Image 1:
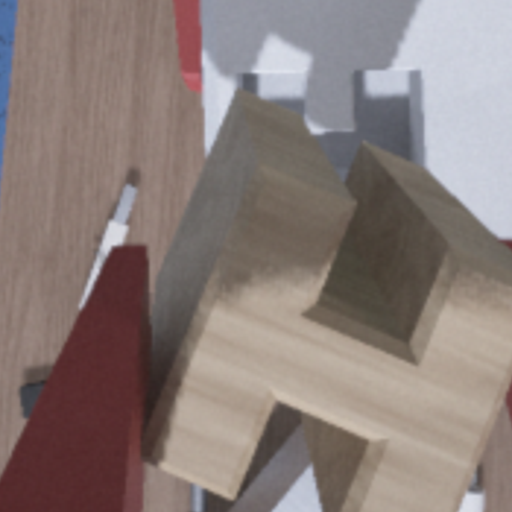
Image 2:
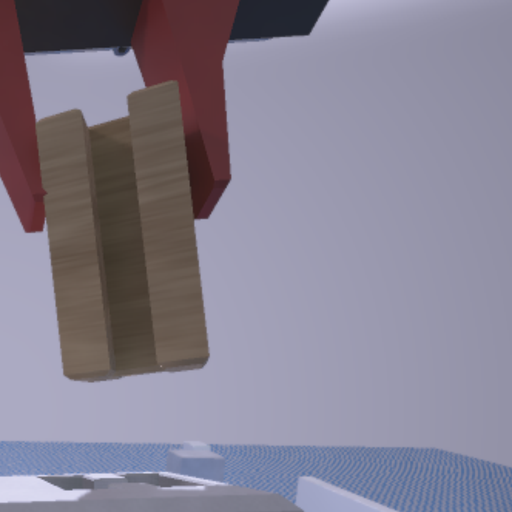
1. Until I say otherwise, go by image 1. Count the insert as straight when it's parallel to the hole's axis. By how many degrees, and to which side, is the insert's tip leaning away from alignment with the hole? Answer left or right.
5 degrees, left
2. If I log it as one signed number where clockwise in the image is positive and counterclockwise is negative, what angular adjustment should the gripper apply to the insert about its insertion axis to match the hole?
-25°
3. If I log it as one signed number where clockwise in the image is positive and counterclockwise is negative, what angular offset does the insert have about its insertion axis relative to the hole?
25°
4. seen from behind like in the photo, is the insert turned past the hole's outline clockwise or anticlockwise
clockwise
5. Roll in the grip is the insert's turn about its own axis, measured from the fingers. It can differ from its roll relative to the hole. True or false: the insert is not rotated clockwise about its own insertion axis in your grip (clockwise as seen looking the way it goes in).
False
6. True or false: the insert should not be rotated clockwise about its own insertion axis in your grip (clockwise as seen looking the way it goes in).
True
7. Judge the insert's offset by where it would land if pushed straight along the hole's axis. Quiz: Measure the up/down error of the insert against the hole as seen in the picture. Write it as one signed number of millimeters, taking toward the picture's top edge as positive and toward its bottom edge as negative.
-2.8 mm
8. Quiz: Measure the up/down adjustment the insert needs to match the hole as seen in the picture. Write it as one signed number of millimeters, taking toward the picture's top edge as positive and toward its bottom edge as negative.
+2.8 mm
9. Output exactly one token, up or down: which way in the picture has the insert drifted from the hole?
down
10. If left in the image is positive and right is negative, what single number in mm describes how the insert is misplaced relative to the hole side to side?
+6.2 mm
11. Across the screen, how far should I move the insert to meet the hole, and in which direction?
6.2 mm to the right
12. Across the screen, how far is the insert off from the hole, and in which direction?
6.2 mm to the left
